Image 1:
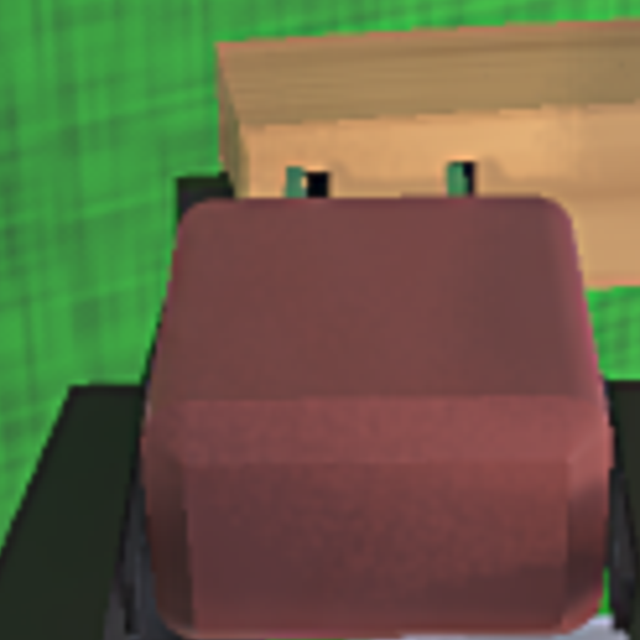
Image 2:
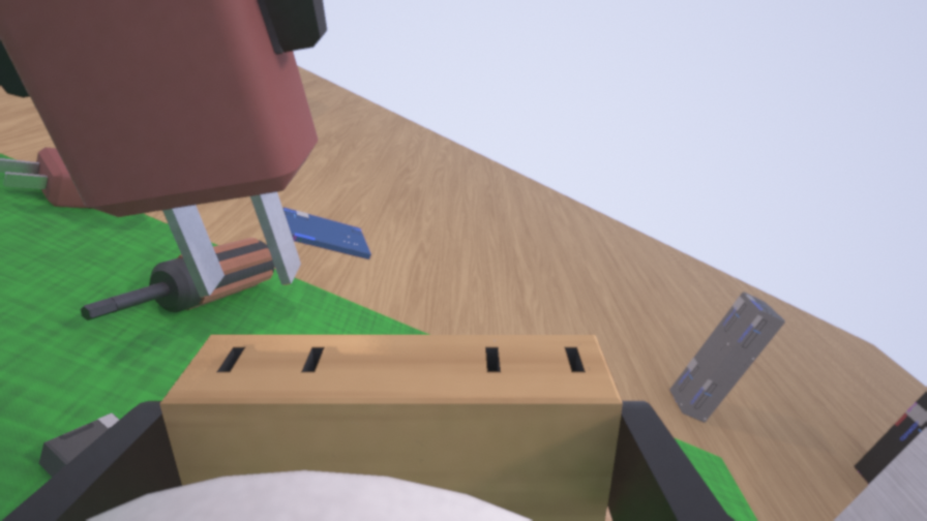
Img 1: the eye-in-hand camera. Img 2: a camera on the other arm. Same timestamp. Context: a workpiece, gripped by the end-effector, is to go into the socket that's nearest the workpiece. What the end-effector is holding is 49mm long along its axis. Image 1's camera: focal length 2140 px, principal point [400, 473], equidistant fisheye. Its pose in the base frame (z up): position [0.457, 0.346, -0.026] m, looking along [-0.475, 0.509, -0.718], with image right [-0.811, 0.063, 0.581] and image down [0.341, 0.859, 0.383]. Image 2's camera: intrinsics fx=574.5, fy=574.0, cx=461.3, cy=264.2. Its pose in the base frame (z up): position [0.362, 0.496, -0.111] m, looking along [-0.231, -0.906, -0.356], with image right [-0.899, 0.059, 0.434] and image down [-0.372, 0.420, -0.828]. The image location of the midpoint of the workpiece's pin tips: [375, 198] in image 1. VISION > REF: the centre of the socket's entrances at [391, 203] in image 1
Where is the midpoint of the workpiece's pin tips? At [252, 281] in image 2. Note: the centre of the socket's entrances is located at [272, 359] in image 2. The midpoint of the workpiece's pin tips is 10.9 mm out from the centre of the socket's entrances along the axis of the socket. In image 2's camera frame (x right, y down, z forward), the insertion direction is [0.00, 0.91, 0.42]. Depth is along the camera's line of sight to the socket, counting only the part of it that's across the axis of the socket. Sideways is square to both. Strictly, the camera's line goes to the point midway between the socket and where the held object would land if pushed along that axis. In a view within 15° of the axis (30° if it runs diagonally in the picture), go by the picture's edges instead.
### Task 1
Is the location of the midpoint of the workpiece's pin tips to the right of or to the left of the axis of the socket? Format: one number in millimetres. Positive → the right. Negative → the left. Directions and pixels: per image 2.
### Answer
-1.0
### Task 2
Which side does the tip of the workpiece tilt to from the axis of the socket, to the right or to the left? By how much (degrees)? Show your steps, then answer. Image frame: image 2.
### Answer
Tip at [252, 281]
30 mm back along its center line: [177, 86]
If it were straight, that would be at [218, 81]
The difference has a component of 41.1 px to the left
At about 8.19 px/mm, that's 41.1 / 8.19 = 5.0 mm
Its tail end leans asin(5.0 / 30) = 10° that way, so its tip points to the right
Answer: Right, 10 degrees
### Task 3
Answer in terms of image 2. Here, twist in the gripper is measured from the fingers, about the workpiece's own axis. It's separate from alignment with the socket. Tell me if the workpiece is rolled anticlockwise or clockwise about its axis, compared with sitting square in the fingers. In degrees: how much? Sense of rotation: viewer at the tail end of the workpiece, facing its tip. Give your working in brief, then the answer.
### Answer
Across its tip, its midline runs from [208, 288] to [296, 275]
Square in the fingers, that would run from [208, 288] to [296, 275]
So it's rolled about 0°
Answer: 0 degrees
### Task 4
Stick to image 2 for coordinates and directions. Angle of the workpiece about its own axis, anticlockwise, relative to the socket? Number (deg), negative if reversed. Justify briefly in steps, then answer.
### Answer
Across its tip, its midline runs from [208, 288] to [296, 275]
Matched to the socket, that would run from [208, 288] to [296, 275]
So it's rolled about 0°
Answer: 0
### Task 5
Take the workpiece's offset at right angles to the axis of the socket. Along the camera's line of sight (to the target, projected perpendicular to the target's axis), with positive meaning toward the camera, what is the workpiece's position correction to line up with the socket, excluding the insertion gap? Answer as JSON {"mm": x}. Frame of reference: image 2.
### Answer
{"mm": 5.9}
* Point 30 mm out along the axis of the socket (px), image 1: [458, 357]
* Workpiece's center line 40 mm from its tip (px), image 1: [377, 468]
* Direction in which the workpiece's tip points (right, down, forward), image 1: [-0.01, -0.55, 0.84]
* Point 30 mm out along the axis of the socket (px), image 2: [241, 171]
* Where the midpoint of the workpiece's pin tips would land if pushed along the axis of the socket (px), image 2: [262, 341]
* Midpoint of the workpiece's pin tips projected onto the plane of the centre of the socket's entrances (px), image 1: [354, 150]
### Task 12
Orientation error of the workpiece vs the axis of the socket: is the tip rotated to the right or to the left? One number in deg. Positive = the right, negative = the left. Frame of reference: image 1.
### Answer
10
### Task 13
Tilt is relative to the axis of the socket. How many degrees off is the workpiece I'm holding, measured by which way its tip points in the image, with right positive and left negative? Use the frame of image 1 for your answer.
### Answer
10°
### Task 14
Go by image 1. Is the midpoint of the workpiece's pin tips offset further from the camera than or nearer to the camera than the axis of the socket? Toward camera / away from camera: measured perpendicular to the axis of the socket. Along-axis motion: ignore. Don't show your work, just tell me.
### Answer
Nearer
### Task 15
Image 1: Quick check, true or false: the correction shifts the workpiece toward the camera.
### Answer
False
